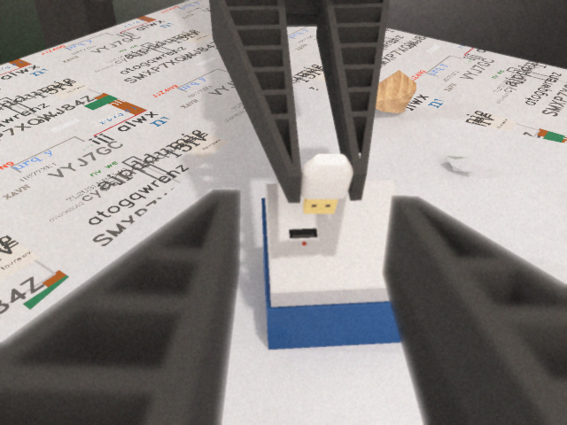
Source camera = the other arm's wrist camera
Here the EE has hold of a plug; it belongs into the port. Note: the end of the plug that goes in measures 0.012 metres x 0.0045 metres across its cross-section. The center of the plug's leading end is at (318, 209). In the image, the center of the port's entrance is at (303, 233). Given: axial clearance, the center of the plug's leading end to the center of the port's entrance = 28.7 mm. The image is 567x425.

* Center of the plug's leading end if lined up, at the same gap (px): (307, 196)
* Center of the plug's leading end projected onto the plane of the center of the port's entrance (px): (313, 245)
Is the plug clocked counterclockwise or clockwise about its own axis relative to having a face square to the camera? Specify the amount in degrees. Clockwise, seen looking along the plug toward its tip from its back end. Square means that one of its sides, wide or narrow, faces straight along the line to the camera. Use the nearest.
17 degrees counterclockwise
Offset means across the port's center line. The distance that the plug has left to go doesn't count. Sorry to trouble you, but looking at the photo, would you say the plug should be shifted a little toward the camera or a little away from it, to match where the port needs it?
away
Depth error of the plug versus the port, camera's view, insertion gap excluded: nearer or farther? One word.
nearer
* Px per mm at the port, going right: 2.3
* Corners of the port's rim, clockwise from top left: (288, 229), (316, 228), (317, 237), (289, 238)
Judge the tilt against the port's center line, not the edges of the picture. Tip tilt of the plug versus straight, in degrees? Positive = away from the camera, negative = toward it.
-2°
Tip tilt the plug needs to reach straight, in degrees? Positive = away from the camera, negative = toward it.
+2°
